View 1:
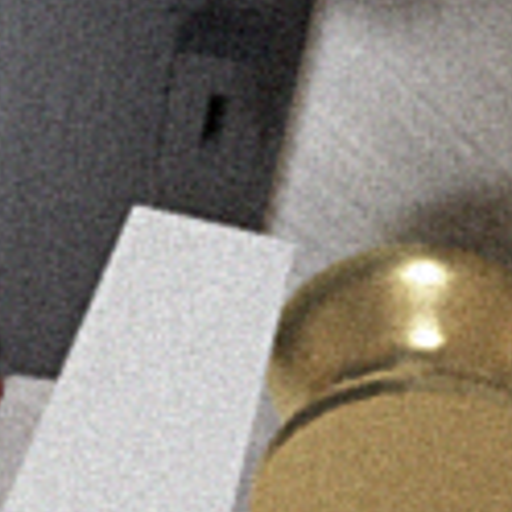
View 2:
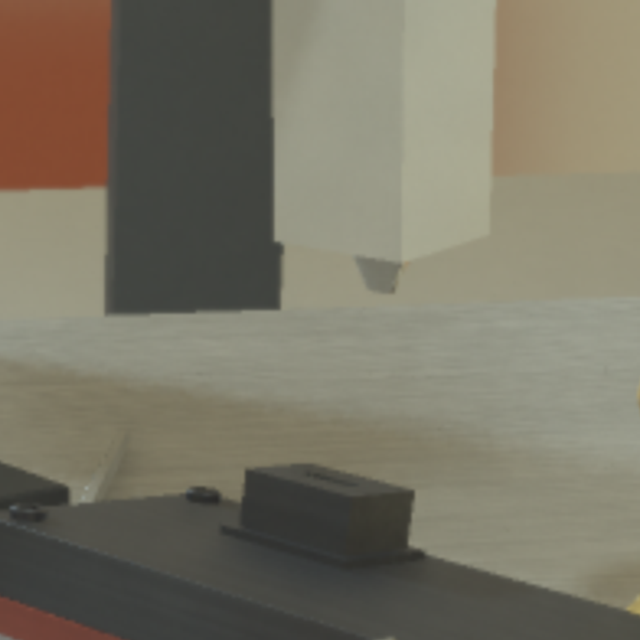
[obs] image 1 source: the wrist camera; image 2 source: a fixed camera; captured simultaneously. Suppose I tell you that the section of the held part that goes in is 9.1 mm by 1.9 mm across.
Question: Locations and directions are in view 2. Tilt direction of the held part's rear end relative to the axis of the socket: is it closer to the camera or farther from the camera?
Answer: Closer
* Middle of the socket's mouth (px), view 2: (329, 479)
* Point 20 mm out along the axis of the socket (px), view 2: (346, 346)
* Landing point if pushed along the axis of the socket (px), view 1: (207, 153)
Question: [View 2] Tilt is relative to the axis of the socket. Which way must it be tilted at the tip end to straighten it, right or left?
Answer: left
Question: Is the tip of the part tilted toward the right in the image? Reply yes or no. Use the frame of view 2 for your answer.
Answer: yes
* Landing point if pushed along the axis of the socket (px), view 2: (355, 486)
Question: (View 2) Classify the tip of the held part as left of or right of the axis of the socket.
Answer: Right
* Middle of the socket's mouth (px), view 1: (213, 123)
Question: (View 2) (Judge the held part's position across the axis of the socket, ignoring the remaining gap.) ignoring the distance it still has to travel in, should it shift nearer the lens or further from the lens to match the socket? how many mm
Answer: further from the lens, 3.4 mm
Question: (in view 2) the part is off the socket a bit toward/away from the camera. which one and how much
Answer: toward, 3.4 mm
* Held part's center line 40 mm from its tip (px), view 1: (141, 478)
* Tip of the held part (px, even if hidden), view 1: (211, 265)
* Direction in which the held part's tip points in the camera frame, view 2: [0.07, 0.91, 0.41]
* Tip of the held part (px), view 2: (380, 291)
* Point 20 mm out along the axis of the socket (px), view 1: (217, 196)
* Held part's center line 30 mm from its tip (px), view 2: (382, 82)
